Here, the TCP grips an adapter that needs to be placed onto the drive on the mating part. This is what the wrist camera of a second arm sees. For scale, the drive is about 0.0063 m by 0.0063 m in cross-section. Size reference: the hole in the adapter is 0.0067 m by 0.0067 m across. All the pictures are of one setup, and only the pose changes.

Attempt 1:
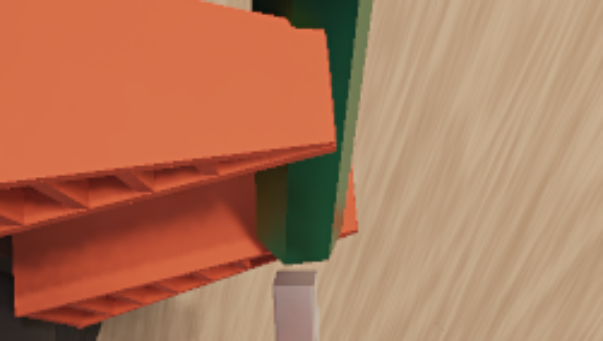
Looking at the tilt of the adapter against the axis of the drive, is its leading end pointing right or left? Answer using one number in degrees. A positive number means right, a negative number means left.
-2.9
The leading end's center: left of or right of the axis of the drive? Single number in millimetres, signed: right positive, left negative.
1.0
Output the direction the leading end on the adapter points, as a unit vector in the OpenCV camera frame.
[-0.11, 0.53, 0.84]

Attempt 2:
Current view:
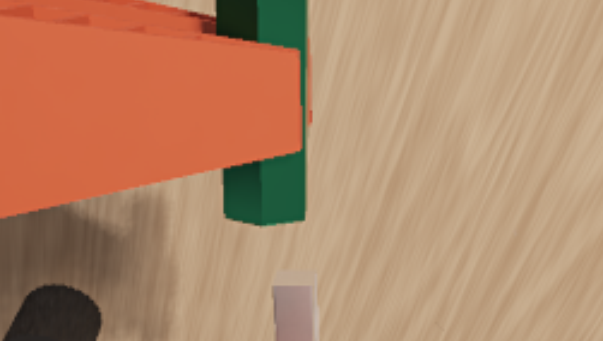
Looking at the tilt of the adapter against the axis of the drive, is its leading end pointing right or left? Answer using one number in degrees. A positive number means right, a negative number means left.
-1.7
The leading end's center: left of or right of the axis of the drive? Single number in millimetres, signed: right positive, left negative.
-3.8
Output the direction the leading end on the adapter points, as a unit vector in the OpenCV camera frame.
[-0.04, 0.92, 0.40]

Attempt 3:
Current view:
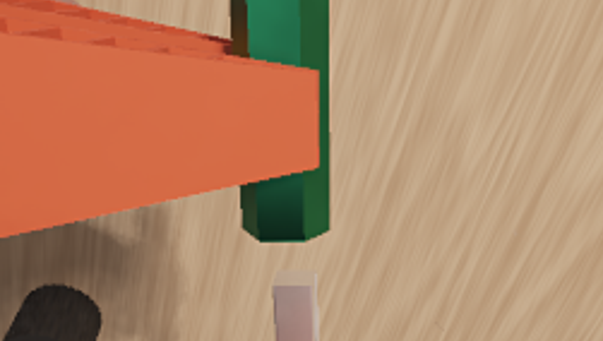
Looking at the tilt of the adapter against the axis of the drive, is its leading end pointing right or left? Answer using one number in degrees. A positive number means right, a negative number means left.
-0.4
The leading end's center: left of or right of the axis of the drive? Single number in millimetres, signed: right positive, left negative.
-1.1
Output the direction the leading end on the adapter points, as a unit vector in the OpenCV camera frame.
[-0.01, 0.92, 0.39]

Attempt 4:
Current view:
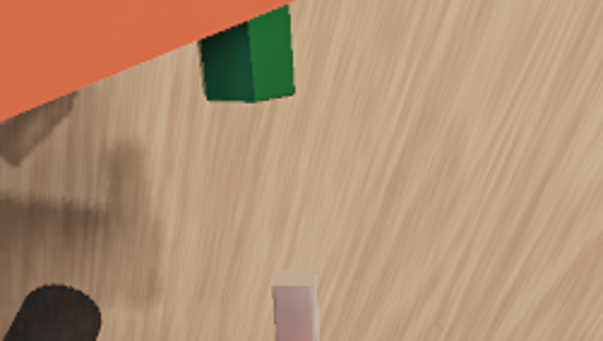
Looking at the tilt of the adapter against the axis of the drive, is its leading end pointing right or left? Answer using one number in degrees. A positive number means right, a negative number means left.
2.1
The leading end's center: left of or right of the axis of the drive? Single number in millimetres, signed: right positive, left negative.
-5.5
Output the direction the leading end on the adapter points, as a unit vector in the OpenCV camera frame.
[0.03, 0.91, 0.42]

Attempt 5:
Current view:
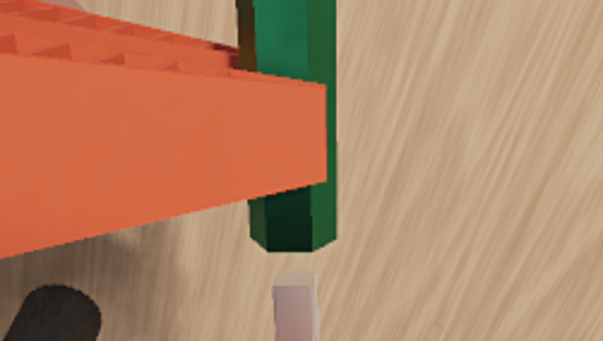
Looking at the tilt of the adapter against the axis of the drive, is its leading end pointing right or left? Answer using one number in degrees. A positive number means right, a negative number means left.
0.0
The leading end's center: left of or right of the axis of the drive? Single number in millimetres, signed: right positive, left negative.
0.0
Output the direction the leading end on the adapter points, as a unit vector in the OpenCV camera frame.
[-0.01, 0.91, 0.43]

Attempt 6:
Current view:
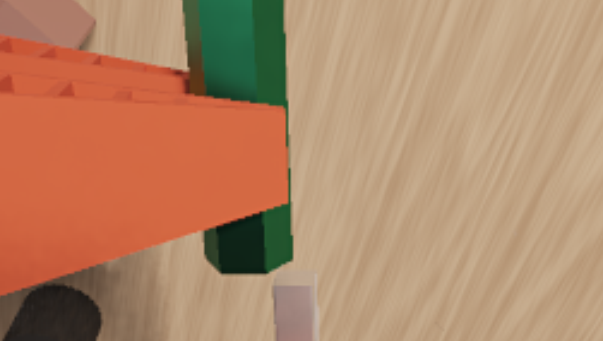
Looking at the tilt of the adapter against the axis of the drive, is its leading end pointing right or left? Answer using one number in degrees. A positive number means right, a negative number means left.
0.0
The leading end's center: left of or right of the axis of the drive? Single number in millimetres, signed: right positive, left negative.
-6.9
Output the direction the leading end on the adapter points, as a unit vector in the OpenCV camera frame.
[-0.01, 0.91, 0.43]

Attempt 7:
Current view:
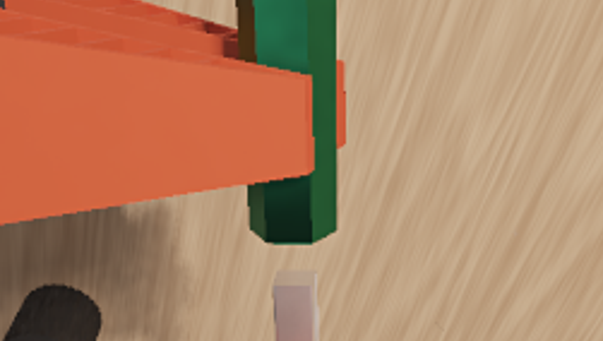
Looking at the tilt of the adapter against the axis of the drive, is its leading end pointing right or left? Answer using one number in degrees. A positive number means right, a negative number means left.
-0.1
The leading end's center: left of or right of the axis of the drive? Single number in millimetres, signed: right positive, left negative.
0.0
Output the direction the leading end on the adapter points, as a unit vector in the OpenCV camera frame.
[-0.01, 0.90, 0.43]

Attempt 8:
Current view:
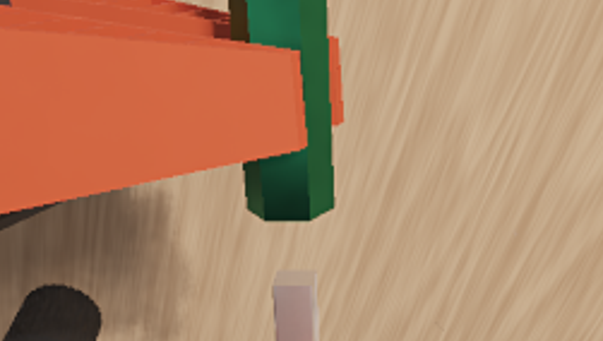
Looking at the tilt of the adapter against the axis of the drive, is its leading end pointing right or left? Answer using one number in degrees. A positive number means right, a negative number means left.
1.5
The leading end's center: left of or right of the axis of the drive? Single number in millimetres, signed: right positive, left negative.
-0.3
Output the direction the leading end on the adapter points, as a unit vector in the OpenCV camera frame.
[0.02, 0.91, 0.42]
